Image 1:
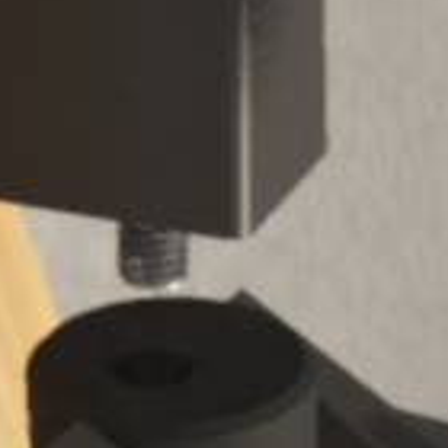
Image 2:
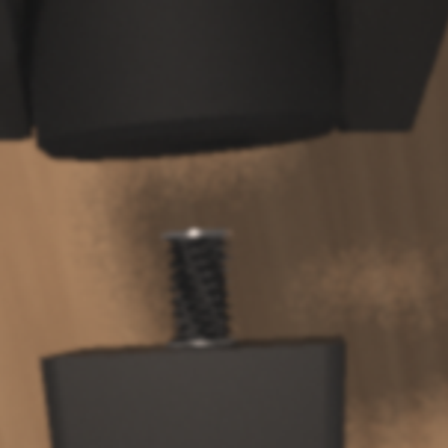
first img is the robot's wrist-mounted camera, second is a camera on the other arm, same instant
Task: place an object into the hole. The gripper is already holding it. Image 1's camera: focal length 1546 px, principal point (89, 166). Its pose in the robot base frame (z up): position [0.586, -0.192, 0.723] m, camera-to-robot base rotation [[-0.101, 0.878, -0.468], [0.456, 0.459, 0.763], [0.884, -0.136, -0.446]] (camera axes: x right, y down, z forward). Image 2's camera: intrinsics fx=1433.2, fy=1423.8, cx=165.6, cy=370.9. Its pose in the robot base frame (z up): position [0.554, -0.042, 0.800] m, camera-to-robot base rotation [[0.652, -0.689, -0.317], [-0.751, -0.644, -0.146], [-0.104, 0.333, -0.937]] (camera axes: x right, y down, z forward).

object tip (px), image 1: (152, 276)
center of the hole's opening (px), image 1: (154, 363)
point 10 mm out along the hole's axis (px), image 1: (152, 279)
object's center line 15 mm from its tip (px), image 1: (154, 144)
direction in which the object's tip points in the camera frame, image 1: [0.00, 0.94, 0.34]
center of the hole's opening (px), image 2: (214, 143)
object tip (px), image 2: (196, 231)
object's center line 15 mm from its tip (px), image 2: (203, 372)
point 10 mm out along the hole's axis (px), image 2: (222, 239)
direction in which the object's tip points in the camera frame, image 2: [-0.05, -1.00, -0.05]
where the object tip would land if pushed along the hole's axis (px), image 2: (189, 147)
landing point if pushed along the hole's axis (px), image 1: (154, 350)
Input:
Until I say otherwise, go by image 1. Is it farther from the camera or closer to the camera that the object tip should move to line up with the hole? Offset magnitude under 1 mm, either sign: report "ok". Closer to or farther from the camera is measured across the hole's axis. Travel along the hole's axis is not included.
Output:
closer
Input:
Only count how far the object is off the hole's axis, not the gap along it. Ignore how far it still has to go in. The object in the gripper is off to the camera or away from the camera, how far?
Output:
Away from the camera, 3.0 mm.
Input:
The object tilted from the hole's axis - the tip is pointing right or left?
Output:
left
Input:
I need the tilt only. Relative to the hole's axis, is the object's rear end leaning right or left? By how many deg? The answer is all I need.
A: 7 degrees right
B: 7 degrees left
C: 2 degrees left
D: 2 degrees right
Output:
D
